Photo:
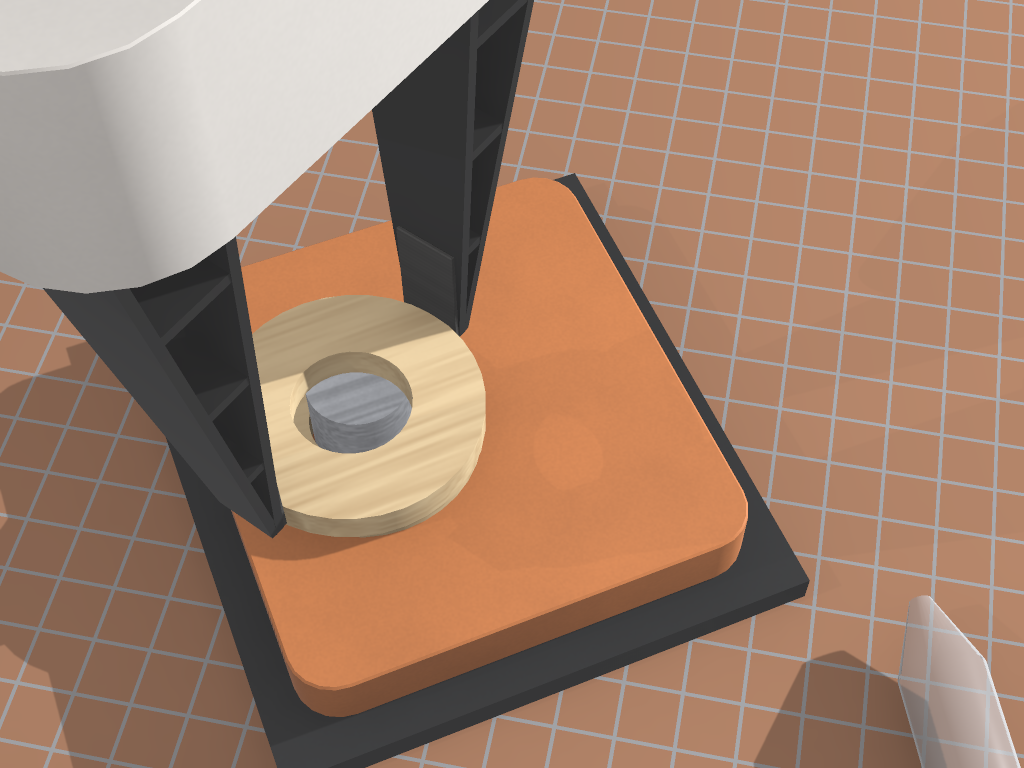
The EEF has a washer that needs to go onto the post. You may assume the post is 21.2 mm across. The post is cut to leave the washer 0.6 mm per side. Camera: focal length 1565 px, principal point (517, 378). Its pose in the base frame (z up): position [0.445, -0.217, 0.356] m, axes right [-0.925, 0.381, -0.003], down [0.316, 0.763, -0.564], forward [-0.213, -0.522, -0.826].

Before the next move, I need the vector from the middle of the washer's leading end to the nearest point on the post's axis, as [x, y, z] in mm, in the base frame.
[-5.6, -17.6, 0.0]
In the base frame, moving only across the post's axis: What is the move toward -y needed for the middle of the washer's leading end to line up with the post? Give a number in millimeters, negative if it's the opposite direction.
17.6
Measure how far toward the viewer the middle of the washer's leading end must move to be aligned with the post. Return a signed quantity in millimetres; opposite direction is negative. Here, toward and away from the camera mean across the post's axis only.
-18.4
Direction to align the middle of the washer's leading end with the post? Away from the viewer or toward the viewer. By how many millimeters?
away, 18.4 mm
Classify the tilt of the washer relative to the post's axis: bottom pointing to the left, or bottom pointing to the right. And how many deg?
left, 2°
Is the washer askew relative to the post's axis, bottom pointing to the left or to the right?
left
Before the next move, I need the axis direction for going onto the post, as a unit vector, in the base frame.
[0.00, 0.00, -1.00]
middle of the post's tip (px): (357, 380)
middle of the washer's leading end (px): (353, 421)
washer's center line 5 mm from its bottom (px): (352, 406)
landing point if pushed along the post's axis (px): (359, 458)
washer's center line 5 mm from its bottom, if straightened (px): (351, 407)
